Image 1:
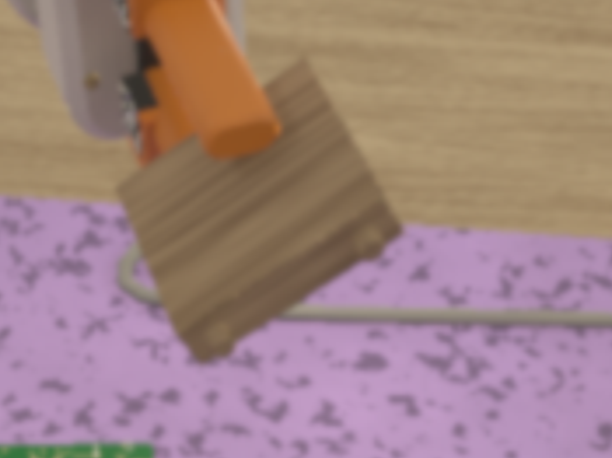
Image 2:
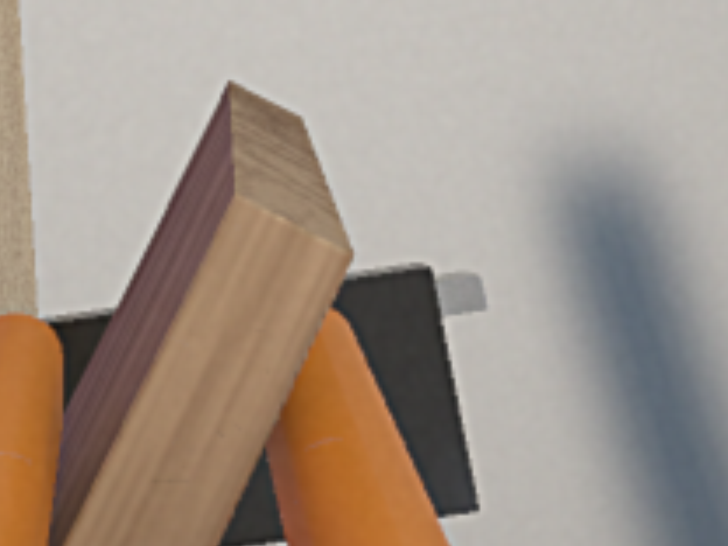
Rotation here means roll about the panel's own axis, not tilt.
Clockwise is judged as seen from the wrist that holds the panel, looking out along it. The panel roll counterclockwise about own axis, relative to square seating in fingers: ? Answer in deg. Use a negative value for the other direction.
-27
